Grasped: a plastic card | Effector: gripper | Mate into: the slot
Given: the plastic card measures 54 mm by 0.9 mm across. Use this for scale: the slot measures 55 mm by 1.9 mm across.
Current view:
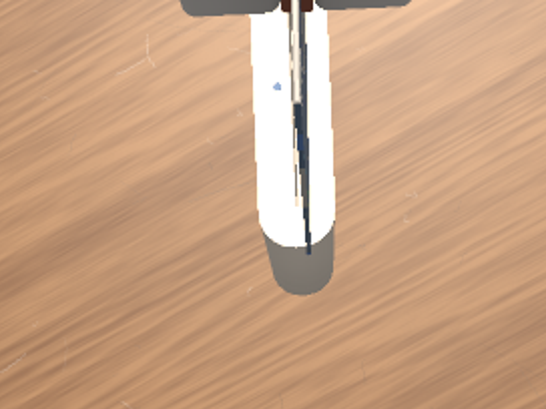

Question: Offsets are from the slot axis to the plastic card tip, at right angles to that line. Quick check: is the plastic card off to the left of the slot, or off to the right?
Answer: It's off to the right.
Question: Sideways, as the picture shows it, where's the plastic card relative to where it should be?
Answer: Too far right
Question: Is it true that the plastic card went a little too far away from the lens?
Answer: No
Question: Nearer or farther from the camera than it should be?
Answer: nearer
